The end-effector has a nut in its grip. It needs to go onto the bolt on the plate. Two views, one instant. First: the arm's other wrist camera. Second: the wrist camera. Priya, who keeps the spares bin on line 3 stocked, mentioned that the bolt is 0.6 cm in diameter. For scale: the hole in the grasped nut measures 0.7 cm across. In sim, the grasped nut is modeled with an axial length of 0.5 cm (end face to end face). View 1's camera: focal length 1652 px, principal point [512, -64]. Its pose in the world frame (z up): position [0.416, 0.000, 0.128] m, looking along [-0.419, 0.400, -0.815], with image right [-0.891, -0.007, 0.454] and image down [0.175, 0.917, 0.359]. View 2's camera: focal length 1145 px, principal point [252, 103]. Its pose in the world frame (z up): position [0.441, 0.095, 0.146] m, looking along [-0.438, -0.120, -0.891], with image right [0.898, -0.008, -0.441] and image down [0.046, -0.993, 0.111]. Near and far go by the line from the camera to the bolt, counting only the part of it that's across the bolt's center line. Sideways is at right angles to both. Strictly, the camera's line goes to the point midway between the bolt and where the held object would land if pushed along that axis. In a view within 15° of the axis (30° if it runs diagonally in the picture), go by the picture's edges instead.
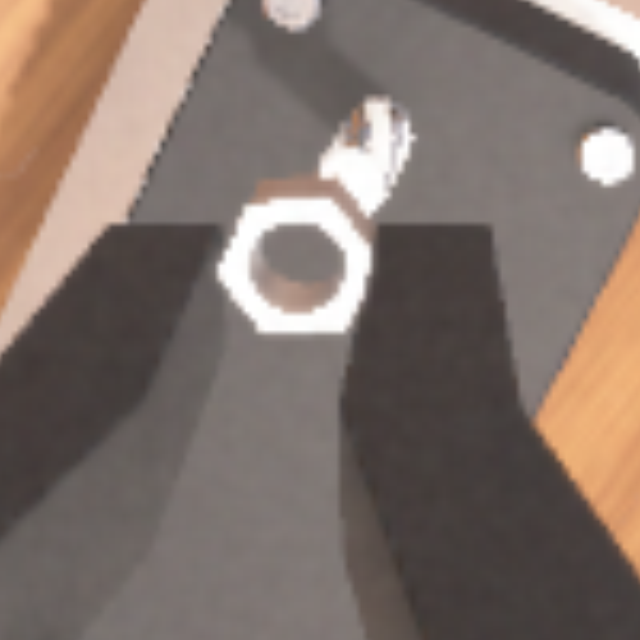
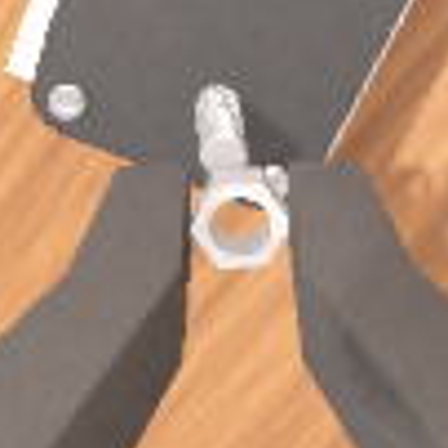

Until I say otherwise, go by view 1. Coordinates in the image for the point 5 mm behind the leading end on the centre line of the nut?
[297, 266]

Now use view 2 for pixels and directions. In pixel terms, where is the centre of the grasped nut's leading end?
[240, 208]

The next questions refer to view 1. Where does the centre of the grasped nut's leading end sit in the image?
[306, 238]

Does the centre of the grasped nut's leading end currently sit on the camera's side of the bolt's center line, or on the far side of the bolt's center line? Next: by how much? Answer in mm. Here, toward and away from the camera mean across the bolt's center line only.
far side, 0.6 mm

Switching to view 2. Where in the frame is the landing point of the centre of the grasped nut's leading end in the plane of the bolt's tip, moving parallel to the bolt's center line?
[232, 157]

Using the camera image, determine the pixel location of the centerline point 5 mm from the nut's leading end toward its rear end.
[240, 226]

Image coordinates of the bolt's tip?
[223, 157]

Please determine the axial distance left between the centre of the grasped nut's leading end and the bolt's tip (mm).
13.5 mm

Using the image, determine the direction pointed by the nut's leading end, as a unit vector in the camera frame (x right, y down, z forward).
[-0.02, -0.31, 0.95]

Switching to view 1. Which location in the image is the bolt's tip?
[350, 184]

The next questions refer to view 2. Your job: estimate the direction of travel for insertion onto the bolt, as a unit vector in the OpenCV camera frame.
[-0.08, -0.38, 0.92]

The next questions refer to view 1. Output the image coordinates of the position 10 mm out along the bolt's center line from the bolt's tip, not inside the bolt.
[329, 223]

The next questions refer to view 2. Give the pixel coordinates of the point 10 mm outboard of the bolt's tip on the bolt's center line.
[228, 194]

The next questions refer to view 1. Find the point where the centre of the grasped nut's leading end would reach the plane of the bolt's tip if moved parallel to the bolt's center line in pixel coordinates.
[336, 184]

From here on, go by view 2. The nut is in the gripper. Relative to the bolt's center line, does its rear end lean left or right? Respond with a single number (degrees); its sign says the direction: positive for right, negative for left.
-3
